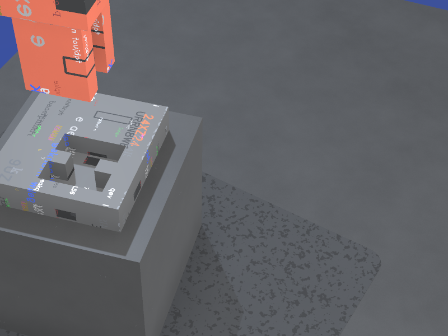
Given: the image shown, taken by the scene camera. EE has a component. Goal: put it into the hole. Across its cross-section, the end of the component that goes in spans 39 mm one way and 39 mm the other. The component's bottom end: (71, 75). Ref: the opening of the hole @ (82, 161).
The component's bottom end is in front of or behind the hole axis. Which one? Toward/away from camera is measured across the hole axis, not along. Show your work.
Tip at (71, 75), hole at (82, 161)
Gap along the axis ≈ 72.0 mm
Pushed straight in, it lands at (83, 163)
Its miss has a component of 1.7 px toward the viewer
Scale that way ≈ 1.08 px/mm
Offset = 1.7 / 1.08 = 1.6 mm
So: in front

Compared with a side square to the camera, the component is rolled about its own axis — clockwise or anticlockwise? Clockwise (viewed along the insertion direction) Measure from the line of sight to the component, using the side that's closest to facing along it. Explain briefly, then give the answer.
Across its tip, its midline runs from (40, 69) to (102, 81)
Square to the camera, that would run from (37, 79) to (104, 71)
So it's rolled about 28° clockwise
So: clockwise

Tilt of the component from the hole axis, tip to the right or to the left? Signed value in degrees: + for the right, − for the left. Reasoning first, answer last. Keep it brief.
Tip at (71, 75)
30 mm back along its center line: (65, 32)
If it were straight, that would be at (65, 32)
The difference has a component of 0.2 px to the left
At about 1.83 px/mm, that's 0.2 / 1.83 = 0.1 mm
Its rear end leans asin(0.1 / 30) = 0° that way
So: 0
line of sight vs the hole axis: 46 degrees
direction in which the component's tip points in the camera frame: [-0.02, 0.71, 0.71]
